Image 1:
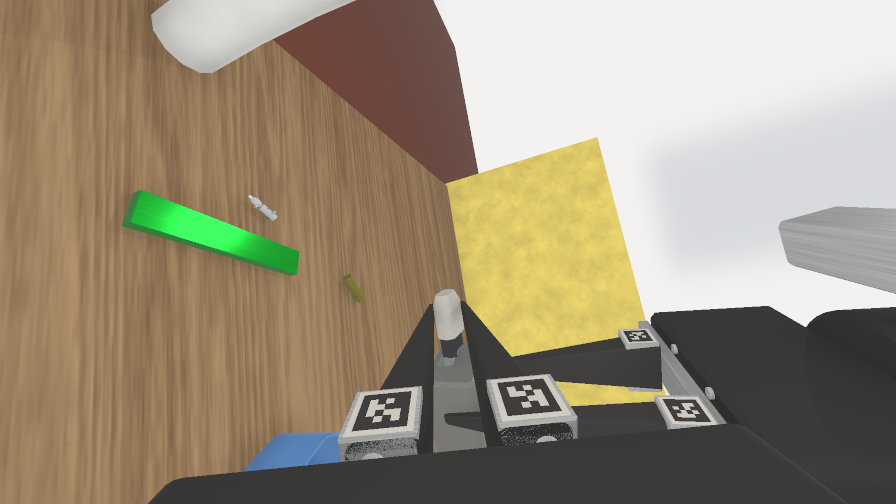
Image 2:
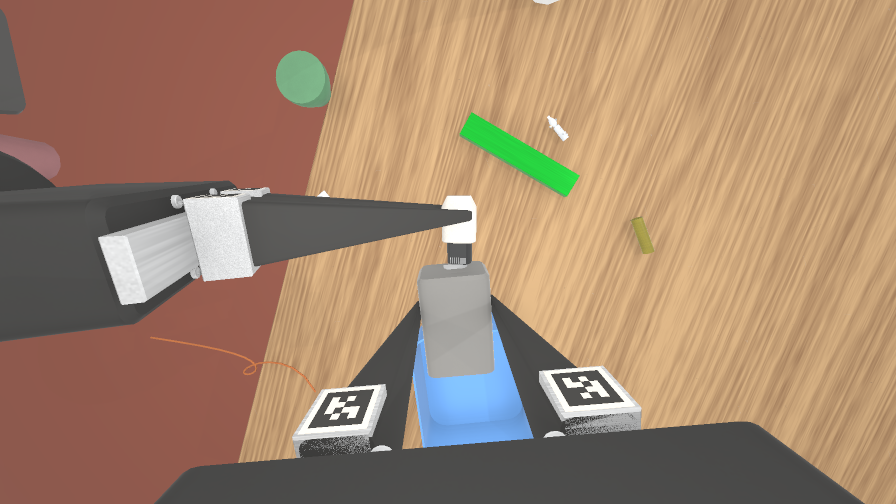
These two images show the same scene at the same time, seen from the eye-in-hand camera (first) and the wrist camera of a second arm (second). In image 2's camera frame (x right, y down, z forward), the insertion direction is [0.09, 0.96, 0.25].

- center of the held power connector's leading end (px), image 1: (454, 352)
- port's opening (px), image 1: (447, 359)
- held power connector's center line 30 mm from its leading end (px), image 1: (446, 305)
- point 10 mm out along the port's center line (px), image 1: (445, 344)
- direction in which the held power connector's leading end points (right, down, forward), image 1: [0.15, 0.98, 0.15]
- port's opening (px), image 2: (455, 266)
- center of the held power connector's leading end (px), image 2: (459, 262)
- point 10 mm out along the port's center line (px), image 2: (454, 250)
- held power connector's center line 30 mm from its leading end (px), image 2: (458, 210)
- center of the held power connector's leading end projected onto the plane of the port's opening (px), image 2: (459, 268)
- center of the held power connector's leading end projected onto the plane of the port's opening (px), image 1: (455, 357)
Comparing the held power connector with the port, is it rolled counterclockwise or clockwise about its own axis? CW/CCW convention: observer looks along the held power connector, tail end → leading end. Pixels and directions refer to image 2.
clockwise
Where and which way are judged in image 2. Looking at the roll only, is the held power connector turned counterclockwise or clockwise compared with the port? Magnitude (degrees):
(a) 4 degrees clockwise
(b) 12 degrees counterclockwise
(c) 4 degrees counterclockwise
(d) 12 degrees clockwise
d
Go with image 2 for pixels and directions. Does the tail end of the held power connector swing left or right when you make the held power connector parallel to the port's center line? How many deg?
left, 4 degrees
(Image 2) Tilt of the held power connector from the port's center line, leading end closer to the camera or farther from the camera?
closer
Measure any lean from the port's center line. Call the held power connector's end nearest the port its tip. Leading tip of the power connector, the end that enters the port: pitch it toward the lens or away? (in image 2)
Away
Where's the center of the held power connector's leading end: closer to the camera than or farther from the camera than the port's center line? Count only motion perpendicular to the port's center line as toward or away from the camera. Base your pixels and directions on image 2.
closer
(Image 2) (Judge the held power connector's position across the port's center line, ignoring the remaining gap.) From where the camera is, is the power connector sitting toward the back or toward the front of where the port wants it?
front
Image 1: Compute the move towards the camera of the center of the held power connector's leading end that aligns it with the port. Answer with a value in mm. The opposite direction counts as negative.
0.7
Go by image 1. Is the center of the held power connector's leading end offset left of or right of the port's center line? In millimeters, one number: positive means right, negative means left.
4.9
